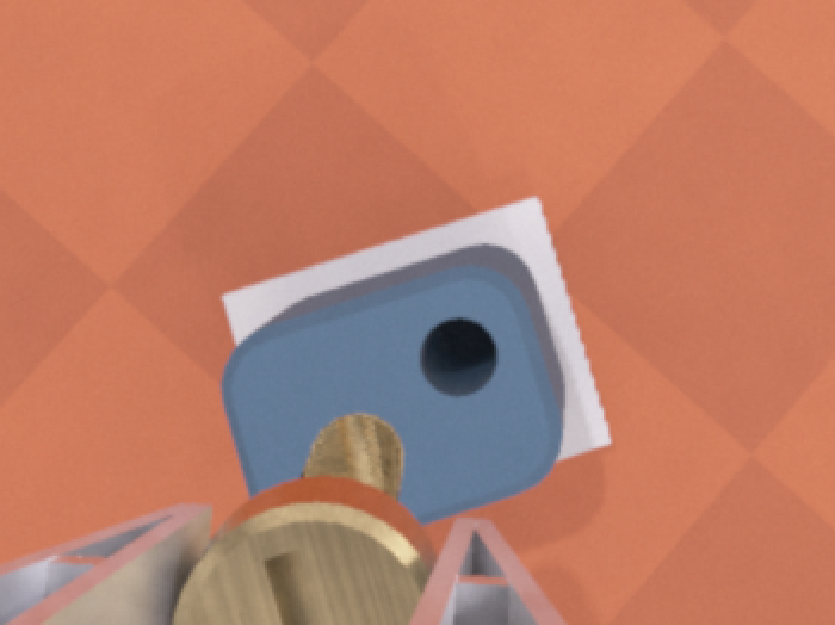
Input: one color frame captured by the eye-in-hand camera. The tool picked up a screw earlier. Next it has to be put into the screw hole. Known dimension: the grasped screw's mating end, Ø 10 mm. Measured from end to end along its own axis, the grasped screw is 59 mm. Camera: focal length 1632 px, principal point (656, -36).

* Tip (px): (357, 459)
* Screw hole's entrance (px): (458, 357)
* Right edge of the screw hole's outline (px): (497, 356)
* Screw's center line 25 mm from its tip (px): (340, 520)
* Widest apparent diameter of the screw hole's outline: 79 px
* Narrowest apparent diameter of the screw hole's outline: 77 px
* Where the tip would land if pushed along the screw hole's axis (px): (420, 357)
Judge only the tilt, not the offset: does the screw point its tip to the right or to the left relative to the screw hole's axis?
Left
